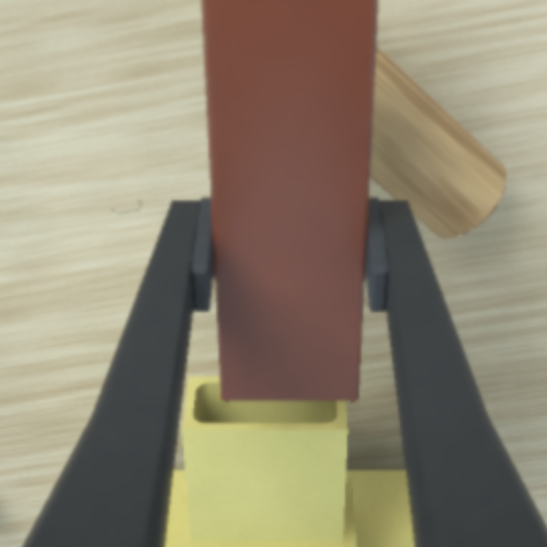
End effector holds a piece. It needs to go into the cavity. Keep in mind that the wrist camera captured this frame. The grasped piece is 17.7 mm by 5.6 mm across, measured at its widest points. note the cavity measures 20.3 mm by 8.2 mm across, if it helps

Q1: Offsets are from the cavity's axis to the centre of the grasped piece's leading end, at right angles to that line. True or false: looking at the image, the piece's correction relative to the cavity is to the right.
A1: False

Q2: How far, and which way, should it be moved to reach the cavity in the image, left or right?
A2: 3.3 mm left

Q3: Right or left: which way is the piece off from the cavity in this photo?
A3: It's off to the right.

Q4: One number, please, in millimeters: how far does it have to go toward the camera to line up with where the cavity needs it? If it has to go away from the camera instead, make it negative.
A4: -8.2 mm

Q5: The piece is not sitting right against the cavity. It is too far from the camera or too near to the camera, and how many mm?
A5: Too near to the camera, by 8.2 mm.

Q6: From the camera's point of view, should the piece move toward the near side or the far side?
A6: Toward the far side.
